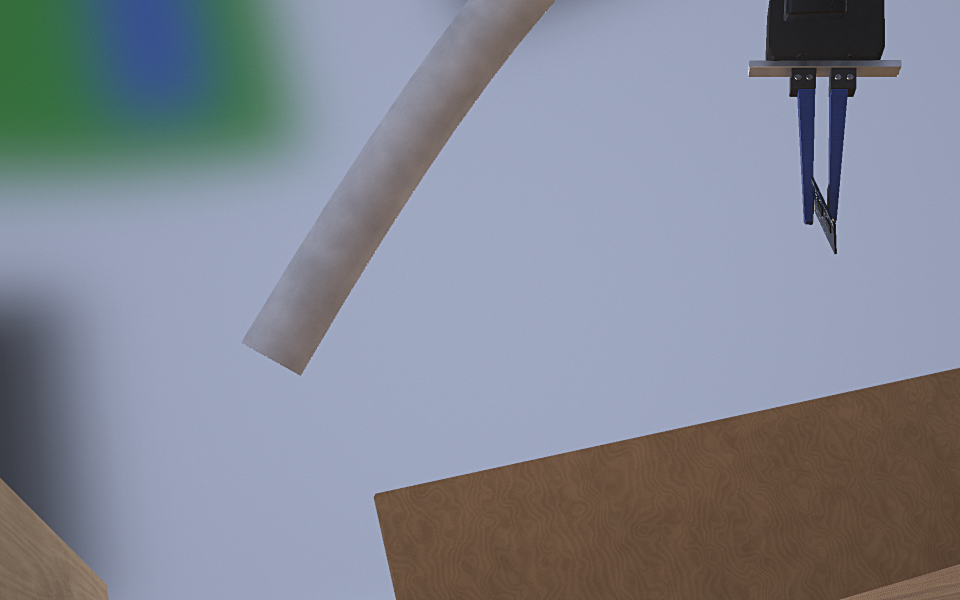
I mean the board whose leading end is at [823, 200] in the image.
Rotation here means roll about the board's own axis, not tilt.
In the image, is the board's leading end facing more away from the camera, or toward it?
Toward
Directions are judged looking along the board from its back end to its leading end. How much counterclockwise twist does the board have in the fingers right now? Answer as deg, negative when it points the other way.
-21.8
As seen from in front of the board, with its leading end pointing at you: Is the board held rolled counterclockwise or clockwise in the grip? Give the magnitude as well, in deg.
Counterclockwise, 21.8°
